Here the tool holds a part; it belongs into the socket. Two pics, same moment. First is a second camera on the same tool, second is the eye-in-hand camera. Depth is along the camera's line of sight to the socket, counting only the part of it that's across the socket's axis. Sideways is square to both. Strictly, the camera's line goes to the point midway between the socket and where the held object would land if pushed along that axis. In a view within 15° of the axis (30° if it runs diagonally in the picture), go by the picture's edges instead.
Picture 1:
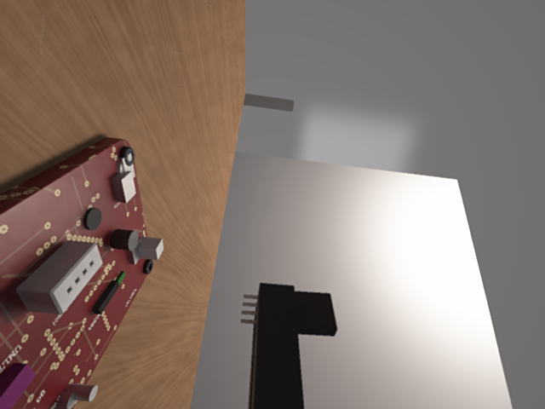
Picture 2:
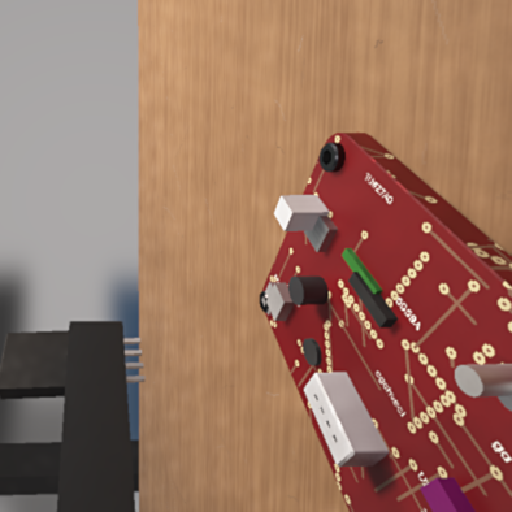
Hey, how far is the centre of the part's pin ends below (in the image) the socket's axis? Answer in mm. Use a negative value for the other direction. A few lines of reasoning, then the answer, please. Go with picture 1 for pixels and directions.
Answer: Tip at (242, 308), socket at (81, 276)
Gap along the axis ≈ 36.7 mm
Pushed straight in, it lands at (108, 295)
Its miss has a component of 17.1 px toward the bottom of the picture
Scale that way ≈ 4.4 px/mm
Offset = 17.1 / 4.4 = 3.9 mm
Final answer: 3.9
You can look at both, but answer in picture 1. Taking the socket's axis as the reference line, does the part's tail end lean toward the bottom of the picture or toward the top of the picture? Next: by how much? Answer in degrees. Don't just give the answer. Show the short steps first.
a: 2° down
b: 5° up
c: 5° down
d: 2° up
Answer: Tip at (242, 308)
20 mm back along its center line: (312, 312)
If it were straight, that would be at (311, 314)
The difference has a component of 2.3 px toward the top of the picture
At about 3.8 px/mm, that's 2.3 / 3.8 = 0.6 mm
Its tail end leans asin(0.6 / 20) = 2° that way, so its tip points toward the bottom of the picture
Final answer: d
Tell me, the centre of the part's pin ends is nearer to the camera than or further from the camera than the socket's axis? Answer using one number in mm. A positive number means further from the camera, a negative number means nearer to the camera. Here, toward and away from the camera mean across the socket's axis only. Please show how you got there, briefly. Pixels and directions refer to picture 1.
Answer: Picture 1: tip at (242, 308), socket at (81, 276)
Picture 2: tip at (142, 358), socket at (324, 417)
Let g be the gap along the axis, d the offset away from picture 1's camera, and s the offset downward in picture 1
s ≈ 3.9 mm
In picture 1 it looks 38.9 mm out along the axis: 0.86 g + 0.51 d - 0.02 s = 38.9
In picture 2 it looks -10.1 mm across the axis (down is positive): -0.84 d + 0.54 s = -10.1
Solving: g = 36.7 mm, d = 14.5 mm
Final answer: 14.5
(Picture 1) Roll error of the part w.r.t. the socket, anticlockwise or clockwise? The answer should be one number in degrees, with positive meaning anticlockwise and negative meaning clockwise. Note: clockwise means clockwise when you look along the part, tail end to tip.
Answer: 3
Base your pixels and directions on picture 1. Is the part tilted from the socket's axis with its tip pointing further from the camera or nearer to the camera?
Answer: further
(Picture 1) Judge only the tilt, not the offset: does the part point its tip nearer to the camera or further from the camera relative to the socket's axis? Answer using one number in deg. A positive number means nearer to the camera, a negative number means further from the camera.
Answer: -2
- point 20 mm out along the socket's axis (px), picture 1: (171, 284)
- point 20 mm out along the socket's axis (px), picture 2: (224, 420)
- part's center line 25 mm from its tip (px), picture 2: (8, 364)
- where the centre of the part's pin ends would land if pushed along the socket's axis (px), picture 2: (338, 354)
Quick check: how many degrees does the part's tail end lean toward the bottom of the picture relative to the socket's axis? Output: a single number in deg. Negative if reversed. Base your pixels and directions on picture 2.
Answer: 1
